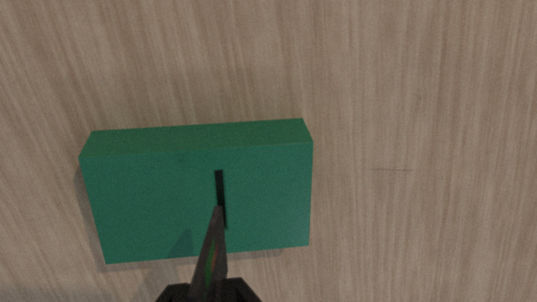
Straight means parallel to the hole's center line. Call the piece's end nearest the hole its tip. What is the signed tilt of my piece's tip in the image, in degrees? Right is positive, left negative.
11°

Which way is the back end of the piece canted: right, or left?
It's canted left.

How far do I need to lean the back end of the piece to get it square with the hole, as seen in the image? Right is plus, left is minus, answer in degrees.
11°

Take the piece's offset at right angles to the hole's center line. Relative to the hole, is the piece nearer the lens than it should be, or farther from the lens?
Nearer

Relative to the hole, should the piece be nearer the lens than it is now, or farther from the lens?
Farther
